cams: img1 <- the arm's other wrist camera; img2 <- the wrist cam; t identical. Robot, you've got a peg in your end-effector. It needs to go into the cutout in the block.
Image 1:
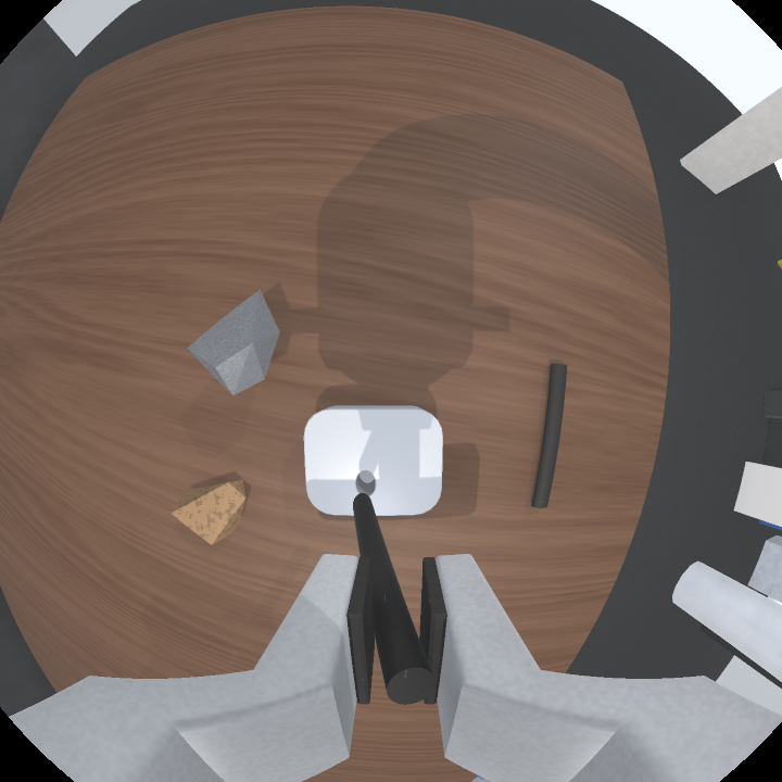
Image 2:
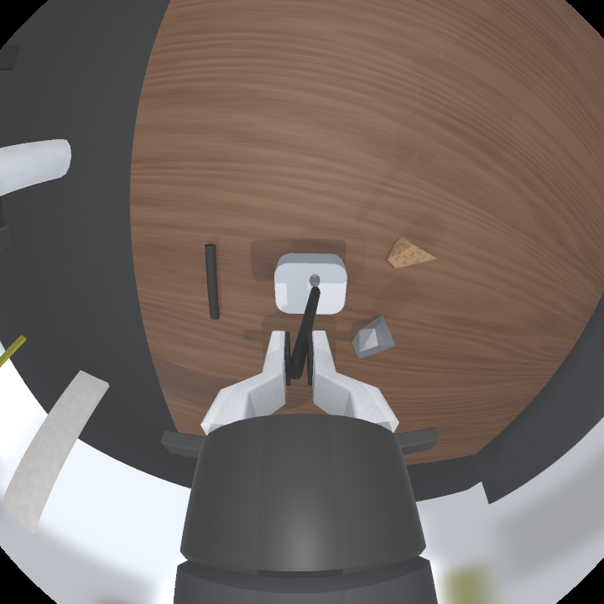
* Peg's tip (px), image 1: (362,506)
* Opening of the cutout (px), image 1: (365,484)
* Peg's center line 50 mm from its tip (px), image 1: (383,592)
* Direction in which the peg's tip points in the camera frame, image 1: [-0.18, 0.00, 0.98]
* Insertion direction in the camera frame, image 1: [-0.05, 0.00, 1.00]
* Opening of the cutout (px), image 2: (314,280)
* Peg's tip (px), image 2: (315,292)
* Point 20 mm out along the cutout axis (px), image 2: (315,293)
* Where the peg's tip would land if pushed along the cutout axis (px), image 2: (315,279)
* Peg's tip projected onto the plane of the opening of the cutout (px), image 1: (365,486)

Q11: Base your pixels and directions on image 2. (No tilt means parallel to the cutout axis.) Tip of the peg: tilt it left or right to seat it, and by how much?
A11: Left by 8°

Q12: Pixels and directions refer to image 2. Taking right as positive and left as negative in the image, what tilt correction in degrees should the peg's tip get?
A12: -8°

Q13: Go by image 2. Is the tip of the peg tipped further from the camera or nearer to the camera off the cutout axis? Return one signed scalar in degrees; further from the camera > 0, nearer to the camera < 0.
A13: 0

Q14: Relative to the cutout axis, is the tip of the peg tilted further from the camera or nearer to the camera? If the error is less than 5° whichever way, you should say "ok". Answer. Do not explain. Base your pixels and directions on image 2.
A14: ok

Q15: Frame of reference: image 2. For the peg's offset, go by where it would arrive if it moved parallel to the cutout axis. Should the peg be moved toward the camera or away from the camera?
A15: away from the camera

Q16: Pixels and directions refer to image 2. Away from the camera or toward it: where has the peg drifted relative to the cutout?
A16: Toward it
